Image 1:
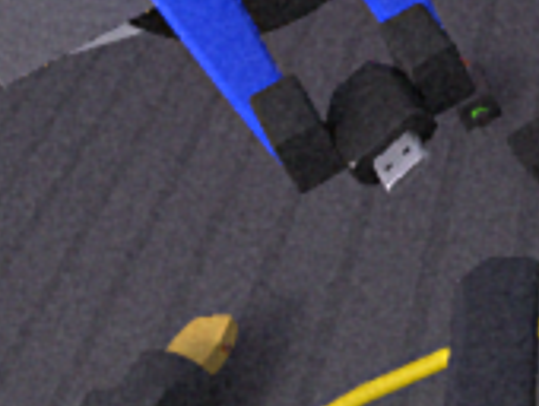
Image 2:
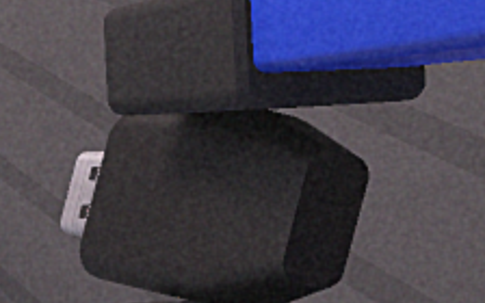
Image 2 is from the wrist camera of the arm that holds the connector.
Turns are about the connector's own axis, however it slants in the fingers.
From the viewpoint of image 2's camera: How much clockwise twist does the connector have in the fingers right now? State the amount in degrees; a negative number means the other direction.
+16.4

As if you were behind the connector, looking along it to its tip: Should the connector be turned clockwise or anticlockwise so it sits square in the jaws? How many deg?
16.4 degrees anticlockwise

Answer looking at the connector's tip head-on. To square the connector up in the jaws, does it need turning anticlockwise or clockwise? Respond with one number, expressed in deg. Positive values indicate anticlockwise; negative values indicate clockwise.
-16.4

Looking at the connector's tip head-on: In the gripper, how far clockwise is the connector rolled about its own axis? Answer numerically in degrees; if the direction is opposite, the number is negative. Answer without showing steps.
-16.4

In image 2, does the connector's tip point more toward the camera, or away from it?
Away
